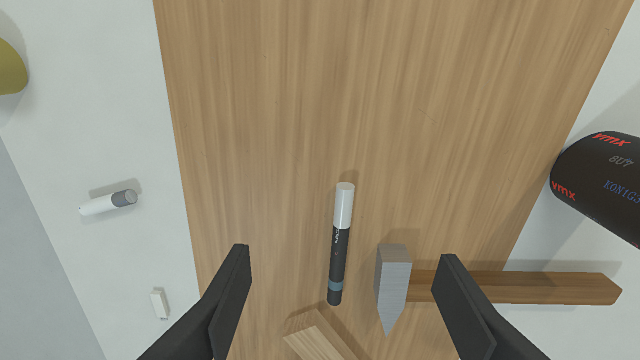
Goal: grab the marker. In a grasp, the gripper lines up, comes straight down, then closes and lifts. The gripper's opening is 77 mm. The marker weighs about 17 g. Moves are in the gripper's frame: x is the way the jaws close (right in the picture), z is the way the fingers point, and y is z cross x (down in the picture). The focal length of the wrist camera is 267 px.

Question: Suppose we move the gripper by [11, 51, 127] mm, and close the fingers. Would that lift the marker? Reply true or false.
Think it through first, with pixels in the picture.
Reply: Open fingertips: [302, 208] and [385, 212]
Their height above the table: 5 mm
Way in: clear.
The fingers overlap it by 12 mm from their tips.
Width at the pads: 16 mm
Once gripped, the pads press on it head-on.
Weight: about 17 g
Center of mass: [339, 249], 42 mm horizontally from the middle of where it's gripped
The pads can hold that.
Answer: true

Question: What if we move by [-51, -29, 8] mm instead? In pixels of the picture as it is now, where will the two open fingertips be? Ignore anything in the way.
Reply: [125, 188] and [316, 196]

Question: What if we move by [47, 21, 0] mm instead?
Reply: [359, 304] and [530, 313]

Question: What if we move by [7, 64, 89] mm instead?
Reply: [293, 246] and [387, 251]

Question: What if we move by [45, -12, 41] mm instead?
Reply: [351, 195] and [495, 202]

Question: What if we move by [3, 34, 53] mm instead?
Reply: [279, 246] and [398, 252]

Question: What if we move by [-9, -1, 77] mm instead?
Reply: [267, 181] and [381, 186]

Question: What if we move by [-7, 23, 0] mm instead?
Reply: [239, 301] and [408, 309]

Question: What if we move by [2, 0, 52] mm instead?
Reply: [277, 201] and [406, 207]
